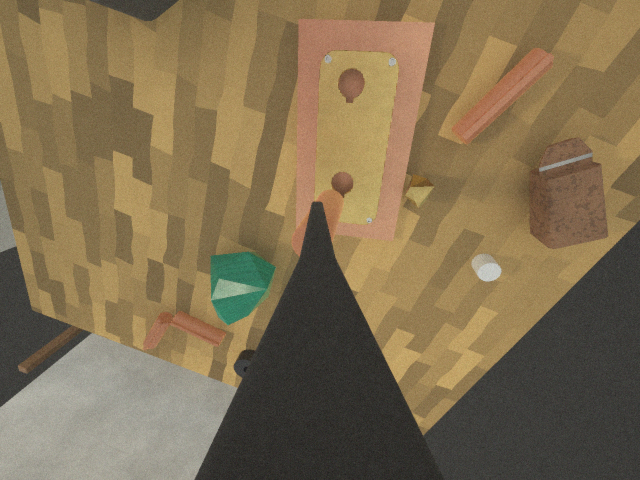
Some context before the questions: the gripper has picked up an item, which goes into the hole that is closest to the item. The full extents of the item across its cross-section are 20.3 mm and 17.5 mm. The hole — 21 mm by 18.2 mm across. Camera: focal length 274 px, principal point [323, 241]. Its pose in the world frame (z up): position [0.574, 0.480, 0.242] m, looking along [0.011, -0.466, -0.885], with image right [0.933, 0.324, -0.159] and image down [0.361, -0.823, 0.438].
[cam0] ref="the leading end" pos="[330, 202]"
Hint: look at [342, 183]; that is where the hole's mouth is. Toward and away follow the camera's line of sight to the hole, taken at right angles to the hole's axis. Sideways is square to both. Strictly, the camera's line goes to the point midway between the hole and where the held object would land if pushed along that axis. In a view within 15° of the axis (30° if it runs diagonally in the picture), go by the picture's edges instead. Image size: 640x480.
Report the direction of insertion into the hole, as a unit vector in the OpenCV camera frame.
[0.16, -0.44, 0.88]
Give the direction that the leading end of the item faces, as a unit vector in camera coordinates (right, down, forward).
[0.16, -0.40, 0.90]
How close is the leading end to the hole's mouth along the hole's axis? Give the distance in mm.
Can't tell exactly from this far: roughly 45 to 69 mm. A closer look would settle it.
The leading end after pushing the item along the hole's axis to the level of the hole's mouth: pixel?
[339, 182]
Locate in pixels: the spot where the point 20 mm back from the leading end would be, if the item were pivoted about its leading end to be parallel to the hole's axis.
[325, 213]
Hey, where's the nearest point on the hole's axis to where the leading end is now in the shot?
[334, 203]
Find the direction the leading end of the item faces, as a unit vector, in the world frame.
[0.01, -0.04, -1.00]
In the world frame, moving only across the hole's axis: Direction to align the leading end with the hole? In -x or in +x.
+x
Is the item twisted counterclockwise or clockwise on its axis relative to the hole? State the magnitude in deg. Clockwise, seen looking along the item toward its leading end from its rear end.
clockwise, 13.2°
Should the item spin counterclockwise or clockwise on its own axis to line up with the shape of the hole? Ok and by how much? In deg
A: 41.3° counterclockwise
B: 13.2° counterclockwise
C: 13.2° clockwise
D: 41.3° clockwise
B
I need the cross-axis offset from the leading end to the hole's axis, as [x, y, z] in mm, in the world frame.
[2.5, 0.4, 0.0]
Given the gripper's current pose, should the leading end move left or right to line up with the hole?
right
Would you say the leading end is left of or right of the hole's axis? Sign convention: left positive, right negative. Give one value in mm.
+2.5
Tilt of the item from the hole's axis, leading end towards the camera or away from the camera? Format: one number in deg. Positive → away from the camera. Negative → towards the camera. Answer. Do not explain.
+2.2
